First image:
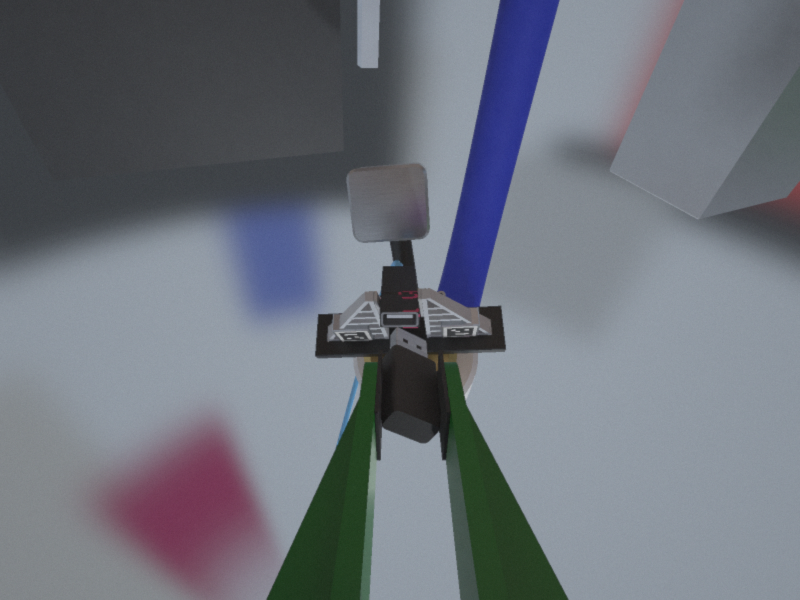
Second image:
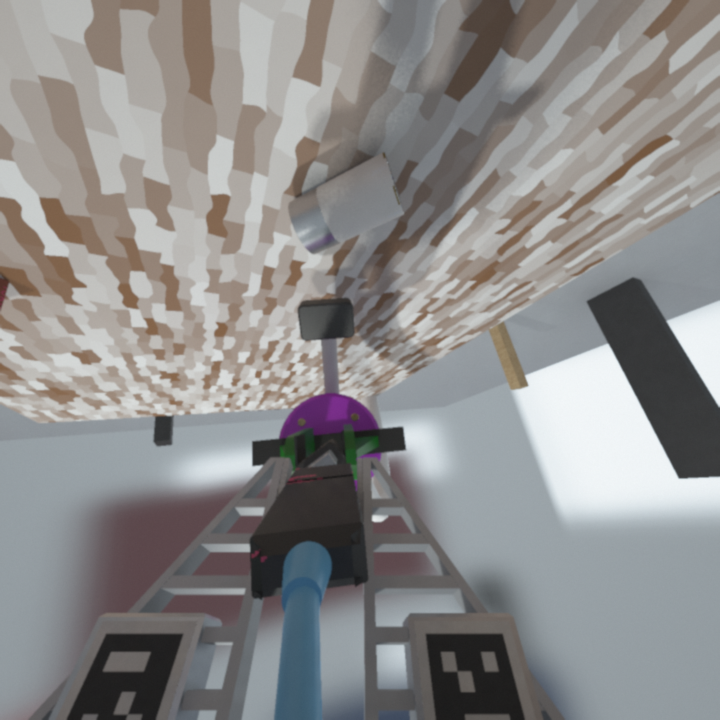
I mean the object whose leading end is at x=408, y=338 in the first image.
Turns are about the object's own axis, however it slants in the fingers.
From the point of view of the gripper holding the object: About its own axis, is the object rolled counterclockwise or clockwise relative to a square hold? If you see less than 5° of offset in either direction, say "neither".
clockwise

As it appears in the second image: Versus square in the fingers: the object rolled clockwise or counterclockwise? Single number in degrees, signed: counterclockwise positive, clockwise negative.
31

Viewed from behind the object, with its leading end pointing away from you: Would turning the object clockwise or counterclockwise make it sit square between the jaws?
counterclockwise
